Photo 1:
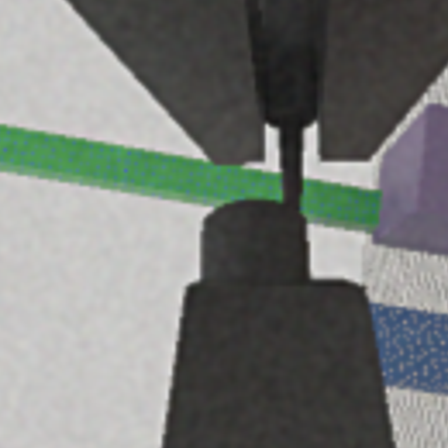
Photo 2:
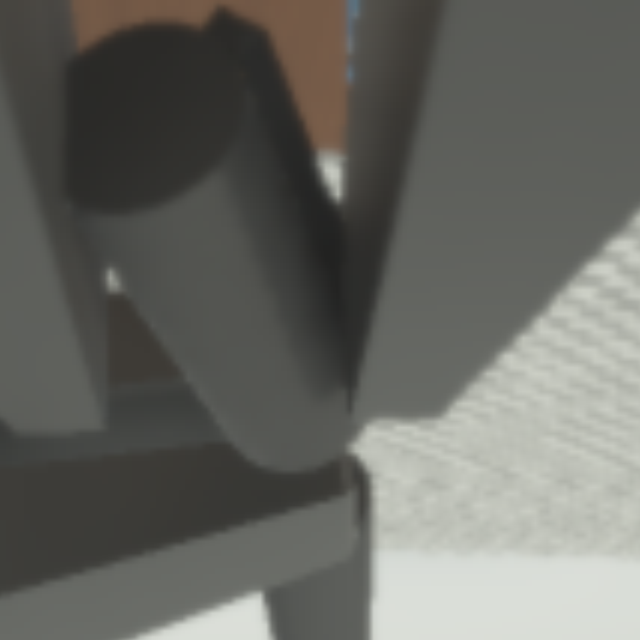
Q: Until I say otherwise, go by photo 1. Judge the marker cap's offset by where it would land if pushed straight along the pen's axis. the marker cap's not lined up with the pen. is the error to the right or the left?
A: to the left
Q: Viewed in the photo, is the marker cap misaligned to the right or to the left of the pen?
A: Left
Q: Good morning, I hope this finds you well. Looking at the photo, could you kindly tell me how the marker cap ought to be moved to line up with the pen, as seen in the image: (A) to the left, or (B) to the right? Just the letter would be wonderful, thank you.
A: B
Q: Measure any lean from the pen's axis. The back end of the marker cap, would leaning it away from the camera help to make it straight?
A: Yes
